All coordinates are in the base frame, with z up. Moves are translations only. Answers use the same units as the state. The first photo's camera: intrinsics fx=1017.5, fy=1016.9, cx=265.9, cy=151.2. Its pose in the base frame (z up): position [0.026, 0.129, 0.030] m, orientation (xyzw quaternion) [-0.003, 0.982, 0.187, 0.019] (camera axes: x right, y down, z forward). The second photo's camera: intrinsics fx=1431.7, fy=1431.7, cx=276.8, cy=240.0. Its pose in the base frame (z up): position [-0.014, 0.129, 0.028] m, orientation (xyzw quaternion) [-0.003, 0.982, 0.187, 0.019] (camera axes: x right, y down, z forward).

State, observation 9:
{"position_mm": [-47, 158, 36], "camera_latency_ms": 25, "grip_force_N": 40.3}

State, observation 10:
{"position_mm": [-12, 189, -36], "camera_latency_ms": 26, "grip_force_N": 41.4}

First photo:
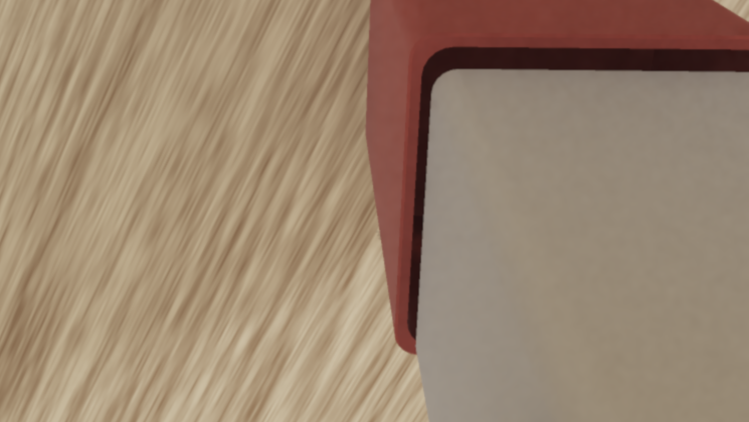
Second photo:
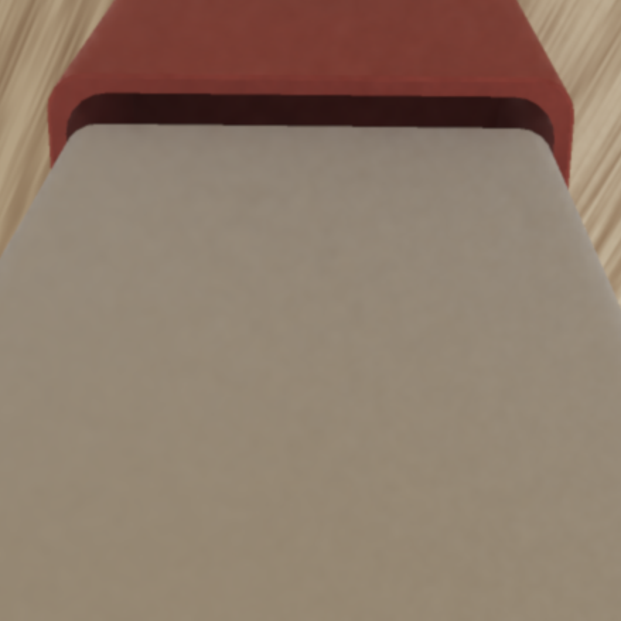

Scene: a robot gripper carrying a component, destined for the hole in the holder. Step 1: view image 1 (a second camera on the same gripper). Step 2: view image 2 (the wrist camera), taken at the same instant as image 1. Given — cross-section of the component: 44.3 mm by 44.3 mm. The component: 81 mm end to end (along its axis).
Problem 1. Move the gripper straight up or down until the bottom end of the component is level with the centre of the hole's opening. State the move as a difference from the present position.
[0, 0, -5]
